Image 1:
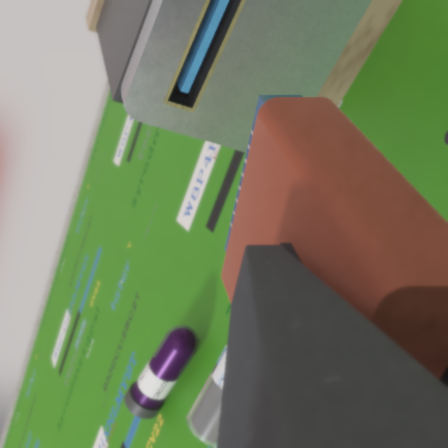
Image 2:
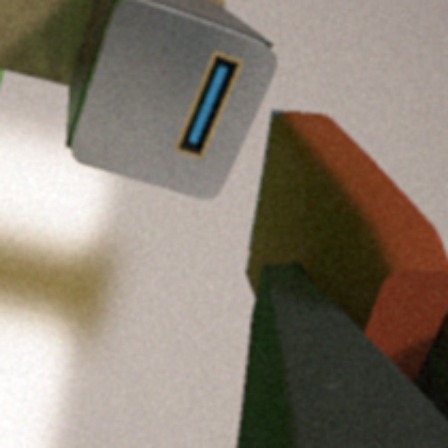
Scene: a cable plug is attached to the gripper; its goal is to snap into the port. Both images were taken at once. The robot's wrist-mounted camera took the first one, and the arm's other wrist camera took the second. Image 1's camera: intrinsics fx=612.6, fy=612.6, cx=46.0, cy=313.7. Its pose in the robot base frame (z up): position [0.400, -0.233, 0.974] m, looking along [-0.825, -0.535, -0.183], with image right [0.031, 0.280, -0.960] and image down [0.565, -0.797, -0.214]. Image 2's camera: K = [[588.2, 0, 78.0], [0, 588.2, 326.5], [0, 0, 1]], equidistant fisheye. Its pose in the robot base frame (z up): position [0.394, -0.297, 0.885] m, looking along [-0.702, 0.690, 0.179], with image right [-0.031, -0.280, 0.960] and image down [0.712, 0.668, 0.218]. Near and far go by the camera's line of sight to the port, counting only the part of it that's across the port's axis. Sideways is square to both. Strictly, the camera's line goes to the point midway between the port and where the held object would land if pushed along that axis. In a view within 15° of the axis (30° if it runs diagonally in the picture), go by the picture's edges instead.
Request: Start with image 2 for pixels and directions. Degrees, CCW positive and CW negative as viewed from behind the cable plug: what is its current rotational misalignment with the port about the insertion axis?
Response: 16°
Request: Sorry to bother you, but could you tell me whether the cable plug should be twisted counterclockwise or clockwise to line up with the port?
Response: Clockwise
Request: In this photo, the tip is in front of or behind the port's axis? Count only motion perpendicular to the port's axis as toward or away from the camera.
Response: in front
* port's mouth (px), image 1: (205, 47)
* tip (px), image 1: (259, 178)
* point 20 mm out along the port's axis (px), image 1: (226, 78)
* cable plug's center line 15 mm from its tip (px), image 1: (288, 229)
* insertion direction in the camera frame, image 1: [0.00, -0.64, 0.77]
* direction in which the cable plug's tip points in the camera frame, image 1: [0.00, -0.64, 0.77]
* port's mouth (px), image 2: (208, 106)
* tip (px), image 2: (276, 183)
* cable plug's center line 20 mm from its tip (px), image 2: (314, 245)
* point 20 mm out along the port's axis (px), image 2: (225, 135)
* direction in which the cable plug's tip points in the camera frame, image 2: [0.00, -0.64, 0.77]
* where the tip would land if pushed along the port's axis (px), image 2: (215, 91)
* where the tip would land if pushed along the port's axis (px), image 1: (196, 67)
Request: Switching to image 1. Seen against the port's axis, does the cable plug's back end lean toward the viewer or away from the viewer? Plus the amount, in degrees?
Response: 0 degrees
